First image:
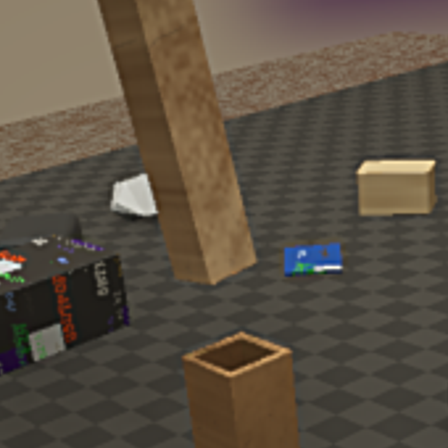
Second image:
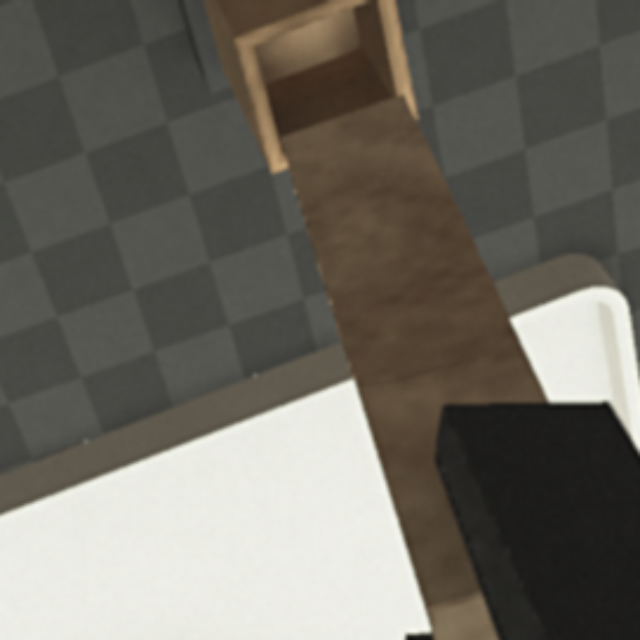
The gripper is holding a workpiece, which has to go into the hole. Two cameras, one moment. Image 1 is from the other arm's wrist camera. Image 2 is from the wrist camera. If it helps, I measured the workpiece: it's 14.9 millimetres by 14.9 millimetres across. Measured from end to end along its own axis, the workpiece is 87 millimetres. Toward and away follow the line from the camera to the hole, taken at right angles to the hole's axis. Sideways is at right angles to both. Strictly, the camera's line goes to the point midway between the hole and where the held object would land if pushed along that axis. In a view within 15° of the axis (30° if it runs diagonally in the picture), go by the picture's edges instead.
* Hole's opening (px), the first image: (236, 352)
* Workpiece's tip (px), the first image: (216, 271)
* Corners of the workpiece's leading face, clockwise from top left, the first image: (175, 280), (220, 258), (257, 263), (211, 285)
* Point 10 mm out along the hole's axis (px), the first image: (231, 316)
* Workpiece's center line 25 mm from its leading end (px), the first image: (190, 172)
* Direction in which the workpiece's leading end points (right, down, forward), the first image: [0.23, 0.86, 0.47]
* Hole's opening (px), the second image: (329, 81)
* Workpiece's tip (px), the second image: (356, 171)
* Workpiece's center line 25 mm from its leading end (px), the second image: (394, 271)
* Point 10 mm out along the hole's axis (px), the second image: (350, 117)
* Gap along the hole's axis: 22.6 mm
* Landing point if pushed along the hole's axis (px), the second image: (308, 84)
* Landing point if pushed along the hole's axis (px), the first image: (226, 355)
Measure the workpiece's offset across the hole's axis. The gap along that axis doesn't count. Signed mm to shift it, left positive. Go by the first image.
-2.6 mm
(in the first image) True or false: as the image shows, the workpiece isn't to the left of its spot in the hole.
False
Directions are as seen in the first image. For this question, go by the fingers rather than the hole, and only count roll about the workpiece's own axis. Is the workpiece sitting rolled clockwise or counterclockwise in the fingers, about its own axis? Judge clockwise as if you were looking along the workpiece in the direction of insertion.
Counterclockwise
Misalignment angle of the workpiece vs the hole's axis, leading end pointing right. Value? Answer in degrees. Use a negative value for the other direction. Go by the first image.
8
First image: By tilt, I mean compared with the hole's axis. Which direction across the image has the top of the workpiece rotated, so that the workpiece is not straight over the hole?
Left
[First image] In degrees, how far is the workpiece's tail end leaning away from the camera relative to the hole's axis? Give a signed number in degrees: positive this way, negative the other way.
2
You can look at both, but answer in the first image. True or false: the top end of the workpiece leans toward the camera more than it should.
False
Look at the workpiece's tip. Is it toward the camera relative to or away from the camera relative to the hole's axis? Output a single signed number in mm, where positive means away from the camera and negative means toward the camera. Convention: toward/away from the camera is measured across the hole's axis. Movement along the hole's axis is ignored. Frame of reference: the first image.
-1.1
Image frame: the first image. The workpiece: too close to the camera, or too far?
Too close
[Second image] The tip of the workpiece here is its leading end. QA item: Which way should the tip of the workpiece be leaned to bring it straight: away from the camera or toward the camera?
The tip should be leaned 7° toward the camera.
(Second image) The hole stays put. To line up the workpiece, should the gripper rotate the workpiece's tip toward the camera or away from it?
Rotate the tip 7° toward the camera.
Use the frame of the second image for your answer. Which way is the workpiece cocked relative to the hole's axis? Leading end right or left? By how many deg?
3 degrees right
